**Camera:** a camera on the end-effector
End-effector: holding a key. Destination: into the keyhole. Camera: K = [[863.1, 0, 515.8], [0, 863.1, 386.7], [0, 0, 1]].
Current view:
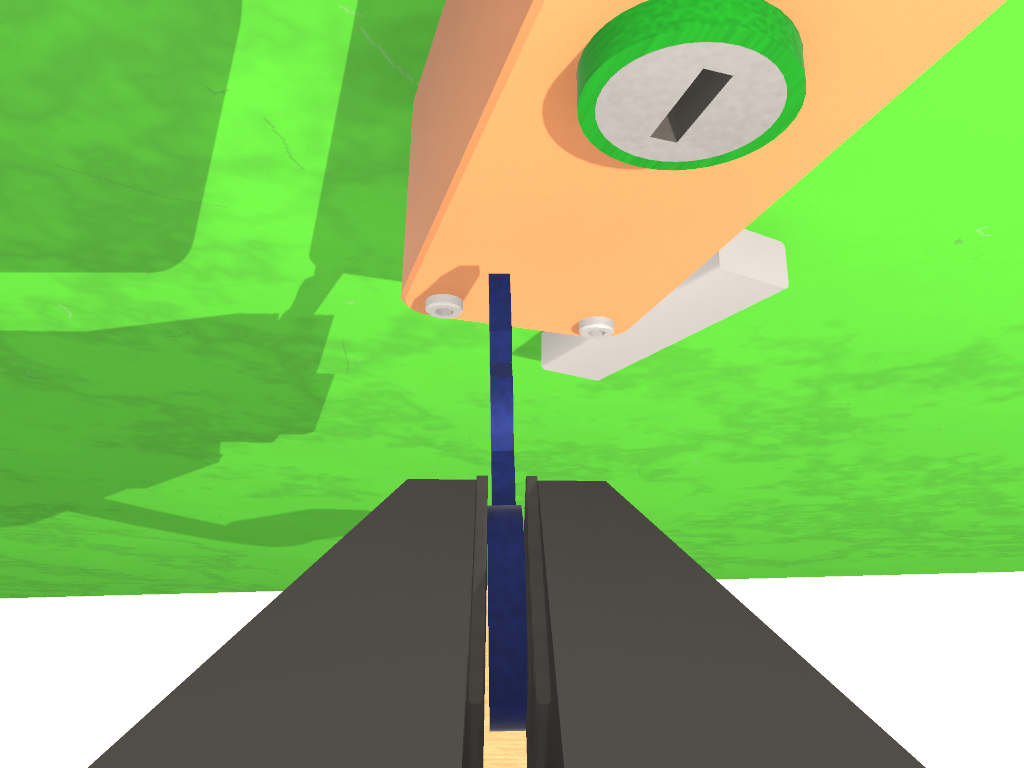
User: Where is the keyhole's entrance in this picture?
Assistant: (689, 107)

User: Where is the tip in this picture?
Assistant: (499, 278)

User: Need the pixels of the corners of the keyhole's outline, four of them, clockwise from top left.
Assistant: (703, 67), (733, 75), (676, 142), (649, 136)

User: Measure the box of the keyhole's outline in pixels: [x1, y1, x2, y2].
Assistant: [649, 67, 733, 142]

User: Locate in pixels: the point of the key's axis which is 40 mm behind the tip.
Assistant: (506, 665)

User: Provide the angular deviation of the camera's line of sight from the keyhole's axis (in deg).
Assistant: 54°

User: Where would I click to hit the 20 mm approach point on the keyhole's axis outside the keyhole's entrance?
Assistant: (703, 346)

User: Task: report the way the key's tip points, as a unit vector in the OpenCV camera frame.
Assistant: [-0.02, -0.95, 0.31]

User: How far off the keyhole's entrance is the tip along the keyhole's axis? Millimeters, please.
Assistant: 1.1 mm

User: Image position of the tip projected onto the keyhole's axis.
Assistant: (689, 120)

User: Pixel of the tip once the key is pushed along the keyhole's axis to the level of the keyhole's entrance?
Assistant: (499, 269)

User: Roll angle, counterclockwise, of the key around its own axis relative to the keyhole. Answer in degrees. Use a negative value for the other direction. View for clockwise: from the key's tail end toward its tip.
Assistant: 16

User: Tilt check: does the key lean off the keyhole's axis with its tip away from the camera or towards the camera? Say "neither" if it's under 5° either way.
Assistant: neither

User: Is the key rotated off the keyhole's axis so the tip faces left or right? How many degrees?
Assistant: left, 2°

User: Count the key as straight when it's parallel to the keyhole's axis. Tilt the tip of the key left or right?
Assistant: Right

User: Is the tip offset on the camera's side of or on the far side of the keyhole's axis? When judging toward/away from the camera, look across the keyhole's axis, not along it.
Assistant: far side

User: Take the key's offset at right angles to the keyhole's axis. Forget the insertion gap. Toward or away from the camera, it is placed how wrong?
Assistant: Too far away from the camera
